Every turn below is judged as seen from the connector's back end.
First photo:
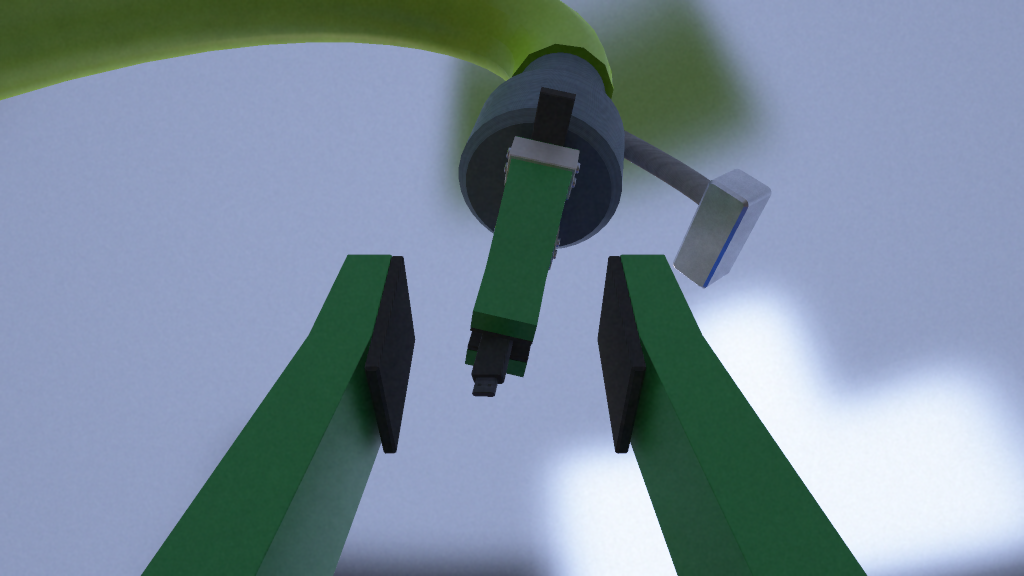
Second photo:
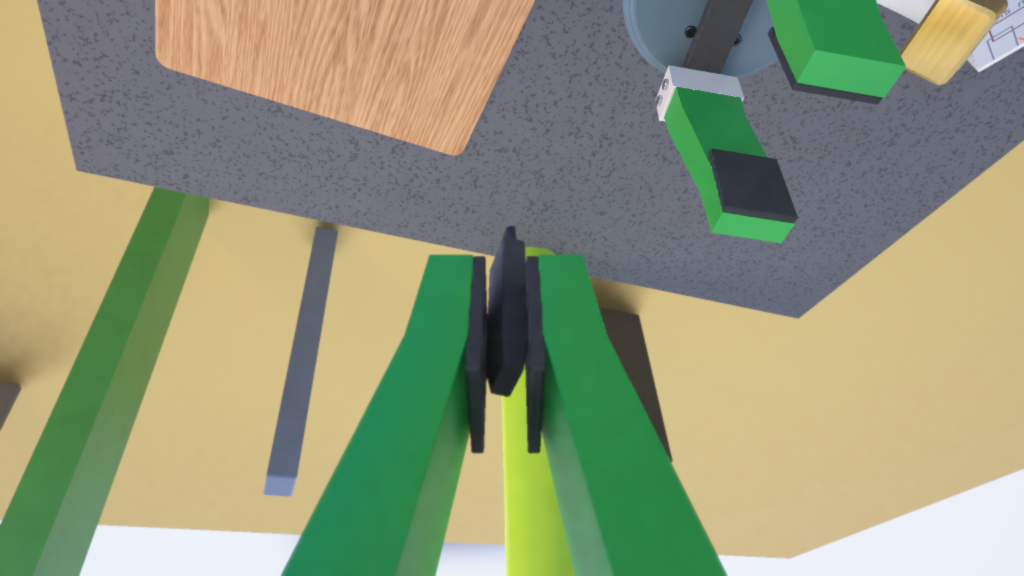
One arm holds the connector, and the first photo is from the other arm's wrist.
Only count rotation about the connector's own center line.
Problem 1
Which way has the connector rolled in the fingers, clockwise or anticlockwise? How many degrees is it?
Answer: 19° clockwise

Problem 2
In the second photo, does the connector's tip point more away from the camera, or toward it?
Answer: away
